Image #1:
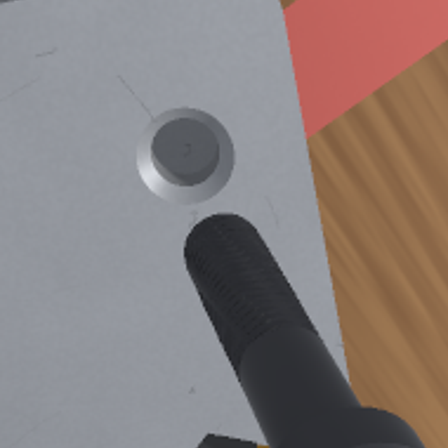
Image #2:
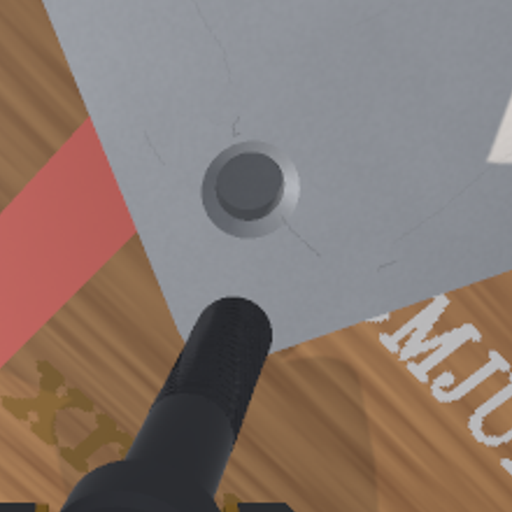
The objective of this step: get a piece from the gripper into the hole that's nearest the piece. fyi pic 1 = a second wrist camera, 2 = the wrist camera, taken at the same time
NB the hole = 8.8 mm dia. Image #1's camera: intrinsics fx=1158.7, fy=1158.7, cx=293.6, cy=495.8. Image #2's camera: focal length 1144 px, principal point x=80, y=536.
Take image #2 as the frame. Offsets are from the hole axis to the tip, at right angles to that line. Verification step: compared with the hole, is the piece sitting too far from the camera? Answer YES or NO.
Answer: YES

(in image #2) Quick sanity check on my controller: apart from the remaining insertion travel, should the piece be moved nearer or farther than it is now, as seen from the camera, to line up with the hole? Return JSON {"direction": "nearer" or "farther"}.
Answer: {"direction": "nearer"}

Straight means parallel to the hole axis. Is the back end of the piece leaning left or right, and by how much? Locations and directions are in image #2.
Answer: Left, 10°

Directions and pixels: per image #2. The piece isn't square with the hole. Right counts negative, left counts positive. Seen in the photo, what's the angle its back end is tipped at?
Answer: 10°

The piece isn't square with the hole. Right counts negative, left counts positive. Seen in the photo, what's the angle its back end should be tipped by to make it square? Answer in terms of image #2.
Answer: -10°

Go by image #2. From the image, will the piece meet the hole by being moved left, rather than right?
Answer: No

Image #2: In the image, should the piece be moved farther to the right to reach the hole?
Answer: Yes

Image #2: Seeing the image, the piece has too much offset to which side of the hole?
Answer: The left
